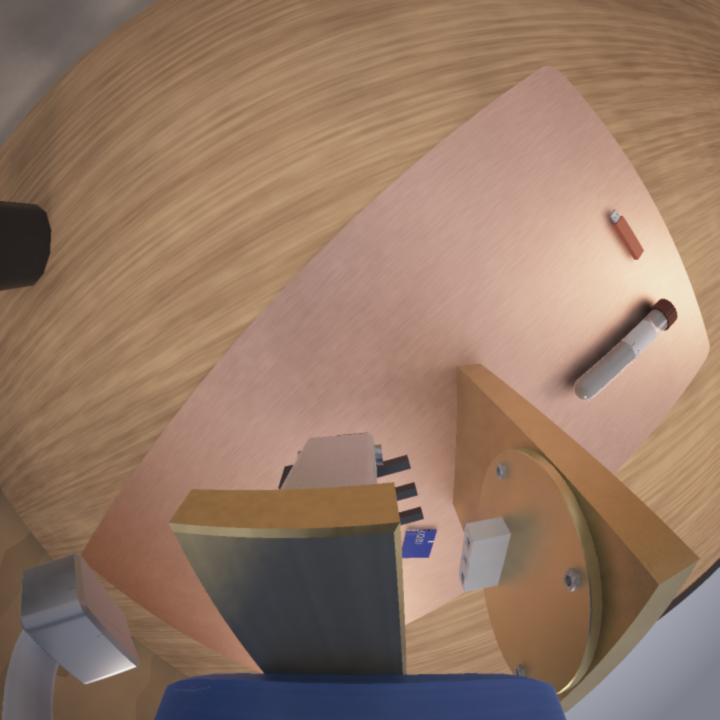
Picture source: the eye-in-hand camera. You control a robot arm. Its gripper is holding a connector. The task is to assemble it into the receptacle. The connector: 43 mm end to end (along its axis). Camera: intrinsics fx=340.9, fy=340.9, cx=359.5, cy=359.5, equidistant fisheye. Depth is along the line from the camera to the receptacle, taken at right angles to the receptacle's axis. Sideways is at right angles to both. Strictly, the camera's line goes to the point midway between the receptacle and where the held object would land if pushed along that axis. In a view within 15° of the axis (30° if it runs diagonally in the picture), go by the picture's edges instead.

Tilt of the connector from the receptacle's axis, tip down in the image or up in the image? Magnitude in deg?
9° up

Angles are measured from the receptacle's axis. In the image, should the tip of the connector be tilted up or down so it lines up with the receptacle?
down

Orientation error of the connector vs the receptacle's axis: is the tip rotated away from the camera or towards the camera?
towards

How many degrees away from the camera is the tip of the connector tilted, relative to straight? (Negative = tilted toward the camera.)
-7°

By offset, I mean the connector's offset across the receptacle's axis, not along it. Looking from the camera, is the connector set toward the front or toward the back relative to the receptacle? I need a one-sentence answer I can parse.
It is set toward the front.

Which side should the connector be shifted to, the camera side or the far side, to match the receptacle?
The far side, 32.0 mm.

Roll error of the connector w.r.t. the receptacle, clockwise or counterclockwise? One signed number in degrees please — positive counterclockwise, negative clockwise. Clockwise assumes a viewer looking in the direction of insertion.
0
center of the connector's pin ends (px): (416, 488)
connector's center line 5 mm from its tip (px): (402, 492)
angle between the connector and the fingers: 88°
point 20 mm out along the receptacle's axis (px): (419, 567)
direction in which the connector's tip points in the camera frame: [0.96, -0.28, -0.04]
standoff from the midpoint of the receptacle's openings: 21.6 mm
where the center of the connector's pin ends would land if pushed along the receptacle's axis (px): (475, 480)
